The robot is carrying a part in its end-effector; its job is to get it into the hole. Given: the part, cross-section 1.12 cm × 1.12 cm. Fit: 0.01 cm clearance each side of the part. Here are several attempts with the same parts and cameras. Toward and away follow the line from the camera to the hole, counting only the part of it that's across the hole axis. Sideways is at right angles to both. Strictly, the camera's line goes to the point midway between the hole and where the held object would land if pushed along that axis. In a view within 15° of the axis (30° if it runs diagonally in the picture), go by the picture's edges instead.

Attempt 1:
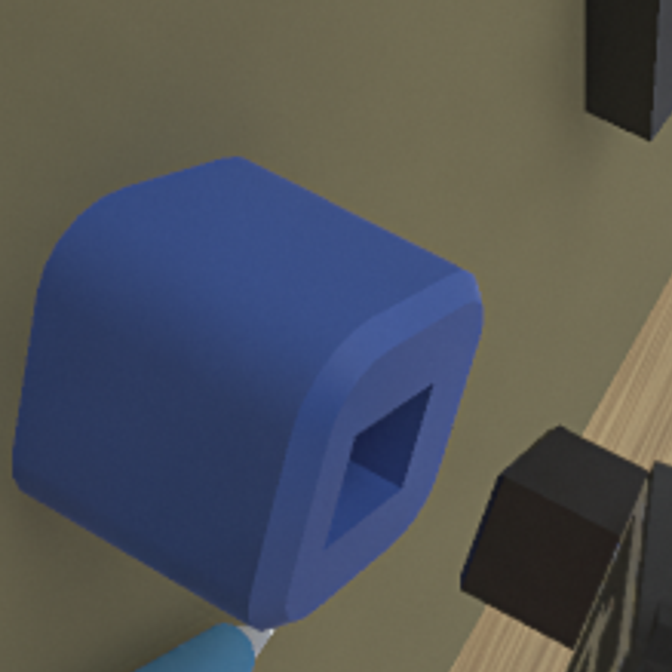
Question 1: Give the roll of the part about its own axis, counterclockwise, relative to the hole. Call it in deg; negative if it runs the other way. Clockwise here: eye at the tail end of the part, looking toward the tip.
-4
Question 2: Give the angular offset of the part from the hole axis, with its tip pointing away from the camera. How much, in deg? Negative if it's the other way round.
-3
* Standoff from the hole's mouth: 10.3 mm

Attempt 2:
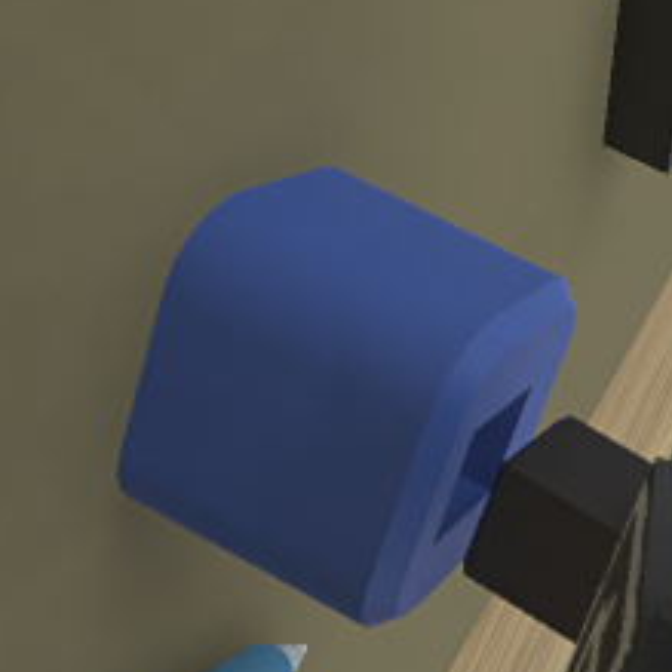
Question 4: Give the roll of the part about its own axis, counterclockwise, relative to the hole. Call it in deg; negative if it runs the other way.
3
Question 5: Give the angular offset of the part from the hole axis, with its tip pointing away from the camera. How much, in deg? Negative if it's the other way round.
2
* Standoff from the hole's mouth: 3.4 mm

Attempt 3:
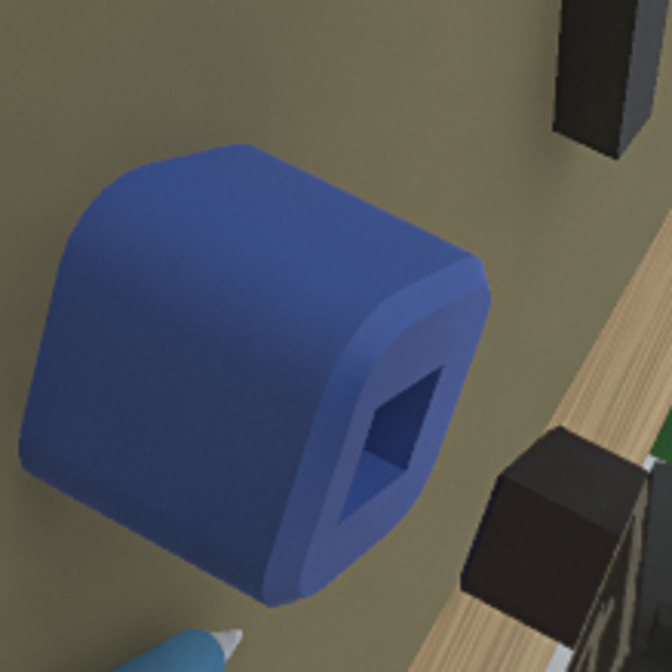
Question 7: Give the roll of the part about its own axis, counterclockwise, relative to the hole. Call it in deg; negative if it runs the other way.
0
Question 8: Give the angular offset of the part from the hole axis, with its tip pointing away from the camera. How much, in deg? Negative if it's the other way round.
0
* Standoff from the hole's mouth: 10.9 mm
